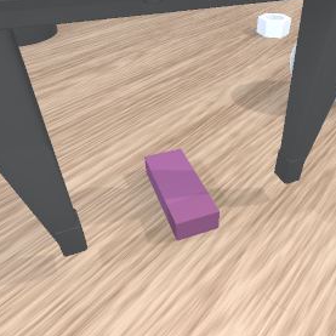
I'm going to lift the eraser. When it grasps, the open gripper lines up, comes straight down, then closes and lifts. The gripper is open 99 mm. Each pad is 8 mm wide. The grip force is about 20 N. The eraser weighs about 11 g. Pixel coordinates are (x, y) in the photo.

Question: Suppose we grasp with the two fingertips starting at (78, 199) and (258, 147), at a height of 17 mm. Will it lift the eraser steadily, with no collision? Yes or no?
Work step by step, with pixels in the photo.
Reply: Way in: clear.
Between the pads: nothing. They close 5 mm short of it.
Answer: No
